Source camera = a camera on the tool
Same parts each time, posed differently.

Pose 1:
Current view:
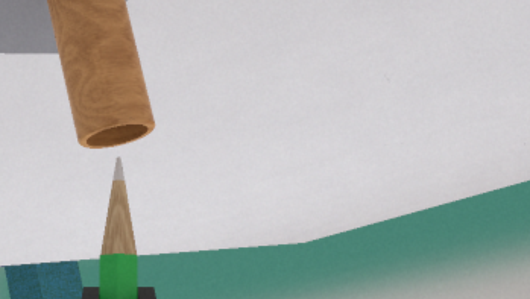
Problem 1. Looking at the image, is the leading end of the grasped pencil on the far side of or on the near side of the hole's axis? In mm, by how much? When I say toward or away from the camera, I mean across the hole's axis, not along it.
near side, 2 mm
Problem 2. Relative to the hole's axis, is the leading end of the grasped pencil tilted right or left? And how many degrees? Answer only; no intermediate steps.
right, 12°

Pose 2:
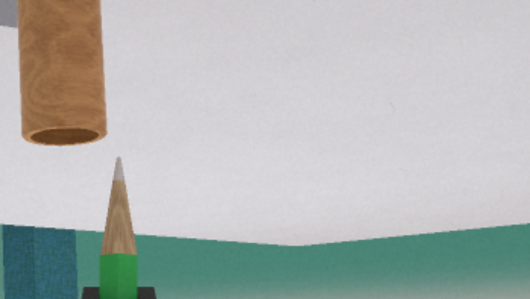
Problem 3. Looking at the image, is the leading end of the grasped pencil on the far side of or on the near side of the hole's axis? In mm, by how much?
far side, 9 mm
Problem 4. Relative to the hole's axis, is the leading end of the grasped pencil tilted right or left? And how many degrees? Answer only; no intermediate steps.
right, 3°

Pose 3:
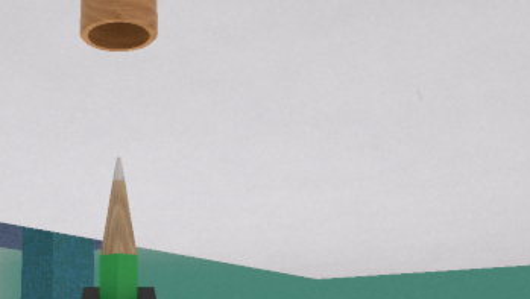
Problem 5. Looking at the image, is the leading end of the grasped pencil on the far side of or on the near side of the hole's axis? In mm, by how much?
0 mm
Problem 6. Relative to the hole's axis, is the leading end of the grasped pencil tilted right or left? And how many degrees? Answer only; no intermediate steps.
0°

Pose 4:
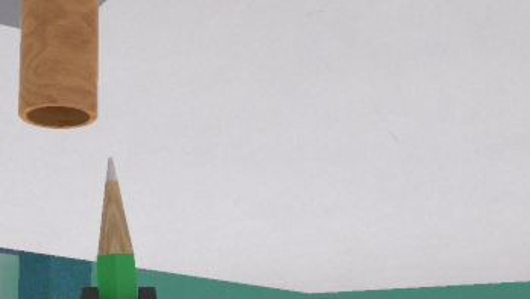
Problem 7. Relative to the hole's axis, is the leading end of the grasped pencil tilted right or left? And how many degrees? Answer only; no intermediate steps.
left, 3°
